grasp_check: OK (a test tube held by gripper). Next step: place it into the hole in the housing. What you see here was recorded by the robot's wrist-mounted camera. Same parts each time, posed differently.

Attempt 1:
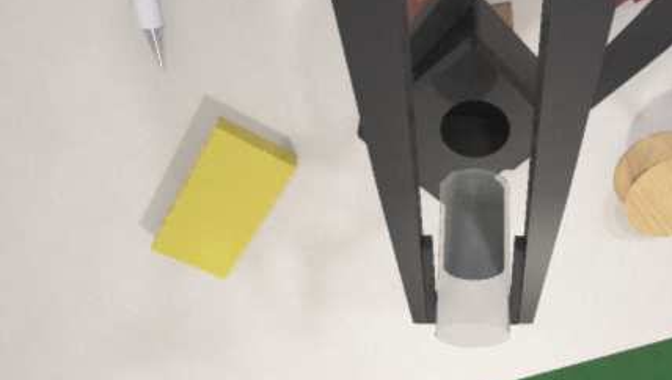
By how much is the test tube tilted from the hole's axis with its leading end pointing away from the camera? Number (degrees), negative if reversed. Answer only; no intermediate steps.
-16
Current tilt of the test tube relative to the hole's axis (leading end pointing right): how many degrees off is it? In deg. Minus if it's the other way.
1
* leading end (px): (475, 184)
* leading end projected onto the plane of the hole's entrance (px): (475, 147)

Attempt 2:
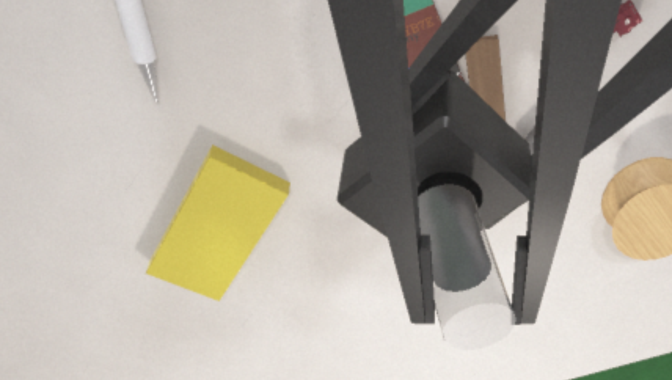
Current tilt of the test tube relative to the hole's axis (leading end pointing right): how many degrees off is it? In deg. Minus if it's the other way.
-14
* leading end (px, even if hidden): (442, 207)
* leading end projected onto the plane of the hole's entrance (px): (443, 194)

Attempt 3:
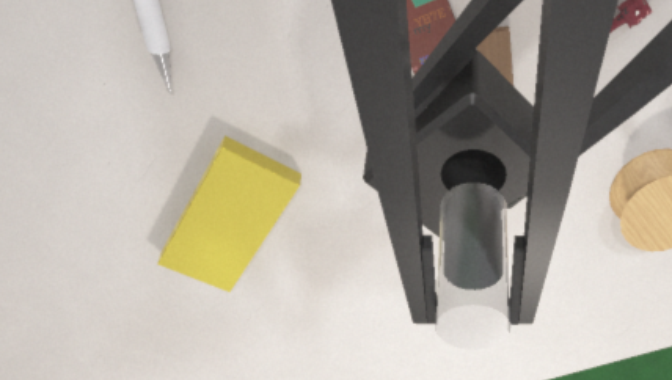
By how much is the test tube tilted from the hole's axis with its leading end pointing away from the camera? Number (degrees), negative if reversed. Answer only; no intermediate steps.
0
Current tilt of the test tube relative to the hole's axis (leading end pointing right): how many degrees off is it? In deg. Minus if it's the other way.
0
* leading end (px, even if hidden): (473, 205)
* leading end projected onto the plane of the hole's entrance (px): (473, 175)
